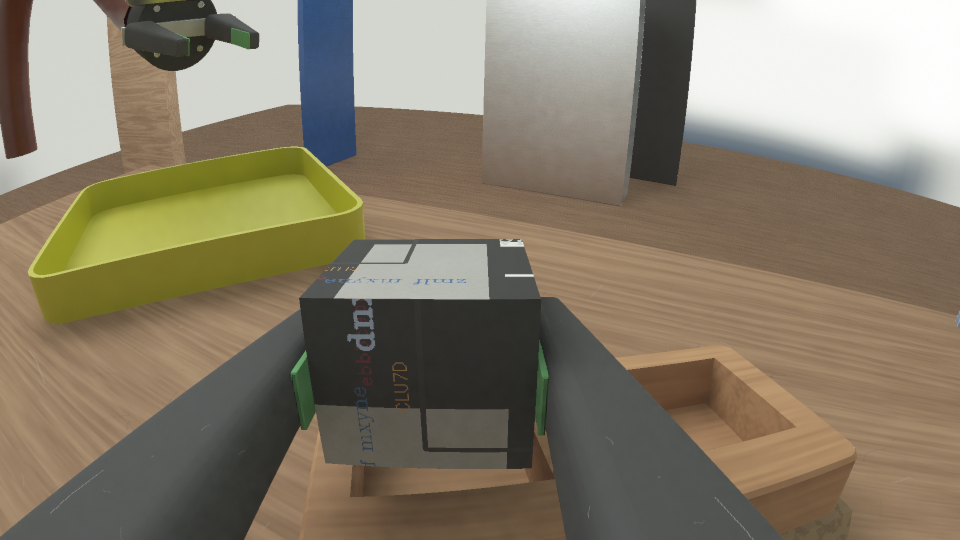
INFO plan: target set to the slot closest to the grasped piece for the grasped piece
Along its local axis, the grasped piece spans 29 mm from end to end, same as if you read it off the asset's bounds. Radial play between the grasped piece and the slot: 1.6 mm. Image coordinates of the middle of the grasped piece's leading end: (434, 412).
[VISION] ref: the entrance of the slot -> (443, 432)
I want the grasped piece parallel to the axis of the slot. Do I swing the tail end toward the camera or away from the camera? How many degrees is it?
0°

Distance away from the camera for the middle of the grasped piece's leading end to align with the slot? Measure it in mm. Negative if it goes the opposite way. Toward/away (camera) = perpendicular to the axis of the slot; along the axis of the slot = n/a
5.9

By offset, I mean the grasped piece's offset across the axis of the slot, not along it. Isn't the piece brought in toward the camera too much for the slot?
Yes

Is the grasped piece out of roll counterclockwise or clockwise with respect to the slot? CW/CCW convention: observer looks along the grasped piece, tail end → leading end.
clockwise

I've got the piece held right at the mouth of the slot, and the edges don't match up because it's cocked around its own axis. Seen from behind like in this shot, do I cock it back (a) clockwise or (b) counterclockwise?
b

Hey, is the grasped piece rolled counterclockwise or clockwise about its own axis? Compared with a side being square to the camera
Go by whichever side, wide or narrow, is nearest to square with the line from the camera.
clockwise

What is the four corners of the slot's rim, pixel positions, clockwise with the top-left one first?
(358, 392), (512, 382), (555, 478), (349, 497)

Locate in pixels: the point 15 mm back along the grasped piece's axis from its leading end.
(431, 341)

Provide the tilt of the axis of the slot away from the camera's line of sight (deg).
55°

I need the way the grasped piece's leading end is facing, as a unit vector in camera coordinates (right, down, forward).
[0.00, 0.95, 0.30]

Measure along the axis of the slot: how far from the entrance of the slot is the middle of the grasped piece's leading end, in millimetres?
9.0 mm

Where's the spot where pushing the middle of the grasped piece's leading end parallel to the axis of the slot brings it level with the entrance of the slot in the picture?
(436, 449)

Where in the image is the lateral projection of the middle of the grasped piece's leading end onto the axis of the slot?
(442, 396)
